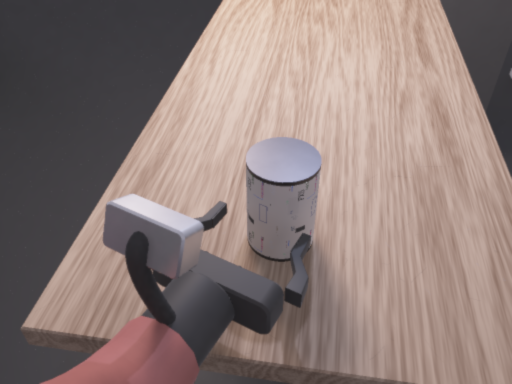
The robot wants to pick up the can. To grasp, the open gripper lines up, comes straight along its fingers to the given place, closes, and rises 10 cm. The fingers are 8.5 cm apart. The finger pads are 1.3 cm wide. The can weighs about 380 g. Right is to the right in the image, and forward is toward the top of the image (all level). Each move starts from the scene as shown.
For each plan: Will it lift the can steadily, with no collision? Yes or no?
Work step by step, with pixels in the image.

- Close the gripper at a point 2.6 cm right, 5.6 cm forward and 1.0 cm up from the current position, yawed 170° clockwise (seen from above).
Open fingertips: (250, 170) and (326, 186)
Their height above the table: 6.6 cm
Way in: clear.
The fingers overlap it by 1.3 cm from their tips.
They meet a corner or a slope.
That's too steep for friction to hold.
Answer: No

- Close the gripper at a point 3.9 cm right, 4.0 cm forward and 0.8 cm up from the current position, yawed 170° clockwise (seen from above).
Open fingertips: (262, 181) and (340, 198)
Their height above the table: 6.4 cm
Way in: a finger hits the can at (265, 170).
Answer: No

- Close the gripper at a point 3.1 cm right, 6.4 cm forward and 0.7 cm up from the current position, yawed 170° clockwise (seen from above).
Open fingertips: (254, 168) and (329, 184)
Their height above the table: 6.3 cm
Way in: clear.
The fingers overlap it by 0.4 cm from their tips.
They only catch its edge, so the first finger pushes it aside.
Answer: No

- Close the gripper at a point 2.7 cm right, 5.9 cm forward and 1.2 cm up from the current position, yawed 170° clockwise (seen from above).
Open fingertips: (250, 167) and (326, 183)
Their height above the table: 6.8 cm
Way in: clear.
The fingers overlap it by 1.0 cm from their tips.
They meet a corner or a slope.
That's too steep for friction to hold.
Answer: No

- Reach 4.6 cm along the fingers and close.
Open fingertips: (249, 183) and (321, 209)
Their height above the table: 5.6 cm
Way in: clear.
The fingers overlap it by 4.4 cm from their tips.
Width at the pads: 7.3 cm
Once gripped, the pads press on it head-on.
Weight: about 380 g
Center of mass: (281, 200)
The pads can hold that.
Answer: Yes
